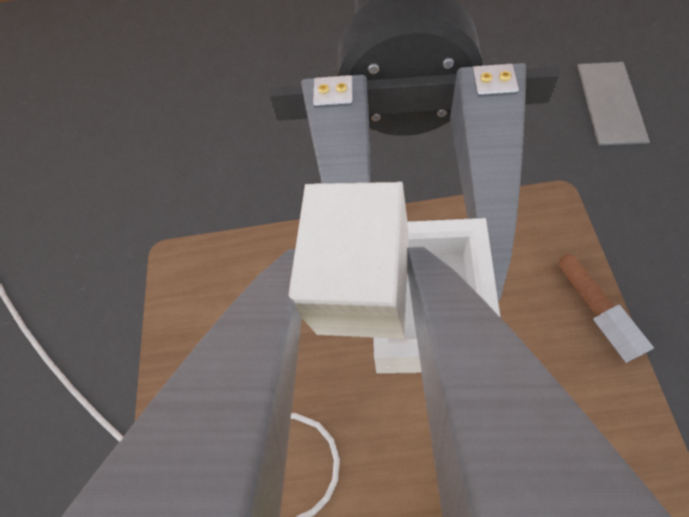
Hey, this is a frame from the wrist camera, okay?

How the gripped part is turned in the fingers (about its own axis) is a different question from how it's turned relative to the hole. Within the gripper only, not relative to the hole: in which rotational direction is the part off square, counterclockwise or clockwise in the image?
Clockwise
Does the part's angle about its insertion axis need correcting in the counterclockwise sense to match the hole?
Yes.
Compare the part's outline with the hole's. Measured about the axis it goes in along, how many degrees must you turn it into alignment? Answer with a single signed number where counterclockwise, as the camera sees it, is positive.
+5.7 degrees
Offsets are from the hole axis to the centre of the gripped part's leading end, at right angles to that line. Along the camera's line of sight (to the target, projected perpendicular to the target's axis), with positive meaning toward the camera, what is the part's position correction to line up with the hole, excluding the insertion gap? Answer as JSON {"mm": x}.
{"mm": -6.9}
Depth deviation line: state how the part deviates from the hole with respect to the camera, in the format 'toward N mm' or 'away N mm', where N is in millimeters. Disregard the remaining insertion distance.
toward 6.9 mm
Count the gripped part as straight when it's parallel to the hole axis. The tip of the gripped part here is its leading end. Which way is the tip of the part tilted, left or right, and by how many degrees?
Right, 5.4 degrees
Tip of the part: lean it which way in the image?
Left
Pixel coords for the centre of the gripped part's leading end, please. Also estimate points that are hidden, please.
(364, 284)
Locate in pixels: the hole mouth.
(432, 284)
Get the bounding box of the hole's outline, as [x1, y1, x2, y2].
[387, 234, 483, 338]
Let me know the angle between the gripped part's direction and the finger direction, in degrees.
58.3°
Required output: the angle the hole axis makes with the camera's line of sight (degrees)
21.2°
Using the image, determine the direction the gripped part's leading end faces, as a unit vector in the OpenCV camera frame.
[0.18, 0.41, 0.90]
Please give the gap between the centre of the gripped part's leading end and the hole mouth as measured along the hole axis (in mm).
14.8 mm
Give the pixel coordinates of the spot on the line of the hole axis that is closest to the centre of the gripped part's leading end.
(437, 267)
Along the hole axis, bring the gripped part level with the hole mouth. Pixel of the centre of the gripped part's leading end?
(366, 299)
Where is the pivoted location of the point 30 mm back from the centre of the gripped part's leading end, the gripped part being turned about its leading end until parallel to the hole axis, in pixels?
(358, 241)
